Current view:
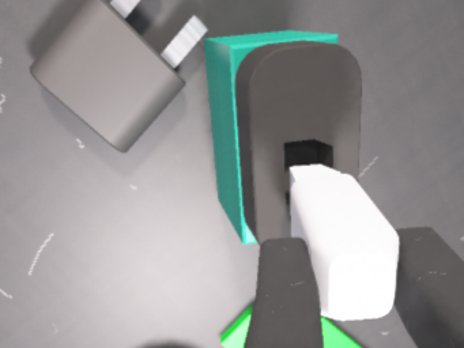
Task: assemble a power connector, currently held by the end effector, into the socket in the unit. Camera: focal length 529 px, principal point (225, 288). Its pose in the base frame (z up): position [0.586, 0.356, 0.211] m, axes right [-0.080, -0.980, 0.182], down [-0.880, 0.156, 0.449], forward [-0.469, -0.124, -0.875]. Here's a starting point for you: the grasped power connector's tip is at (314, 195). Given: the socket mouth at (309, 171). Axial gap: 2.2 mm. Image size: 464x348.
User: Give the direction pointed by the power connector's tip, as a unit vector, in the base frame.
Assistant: [0.01, -0.17, -0.99]

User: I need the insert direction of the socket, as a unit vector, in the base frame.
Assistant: [0.00, 0.00, -1.00]

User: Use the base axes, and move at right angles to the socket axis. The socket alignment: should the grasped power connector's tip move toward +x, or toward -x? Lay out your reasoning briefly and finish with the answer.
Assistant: Move to the right ≈ -1.5 mm, along [-0.08, -1.00, 0.00]
Move toward the bottom of the picture ≈ -6.3 mm, along [-1.00, 0.08, 0.00]
x: -1.5 × -0.08 + -6.3 × -1.0 = 6.4 mm
Answer: +x

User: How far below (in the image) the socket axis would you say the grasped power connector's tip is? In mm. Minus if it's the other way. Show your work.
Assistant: Tip at (314, 195), socket at (309, 171)
Gap along the axis ≈ 2.2 mm
Pushed straight in, it lands at (312, 192)
Its miss has a component of 21.8 px toward the bottom of the picture
Scale that way ≈ 3.46 px/mm
Offset = 21.8 / 3.46 = 6.3 mm
Answer: 6.3

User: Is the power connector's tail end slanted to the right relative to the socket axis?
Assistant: no

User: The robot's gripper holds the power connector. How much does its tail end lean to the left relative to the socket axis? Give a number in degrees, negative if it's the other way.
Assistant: 10

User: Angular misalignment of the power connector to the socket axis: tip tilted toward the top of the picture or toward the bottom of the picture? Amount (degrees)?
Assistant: up, 1 degree

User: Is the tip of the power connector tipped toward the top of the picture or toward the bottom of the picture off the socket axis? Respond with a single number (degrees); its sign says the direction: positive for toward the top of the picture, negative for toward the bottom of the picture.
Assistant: 1

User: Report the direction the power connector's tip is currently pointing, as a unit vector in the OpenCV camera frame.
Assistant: [-0.01, -0.47, 0.88]

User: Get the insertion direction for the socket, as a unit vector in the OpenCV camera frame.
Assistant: [-0.18, -0.45, 0.87]

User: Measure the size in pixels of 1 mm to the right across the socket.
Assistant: 3.4

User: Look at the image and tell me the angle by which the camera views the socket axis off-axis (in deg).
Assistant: 24 degrees

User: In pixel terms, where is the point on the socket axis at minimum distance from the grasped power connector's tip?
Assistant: (311, 173)

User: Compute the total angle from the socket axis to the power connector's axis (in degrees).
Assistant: 10 degrees
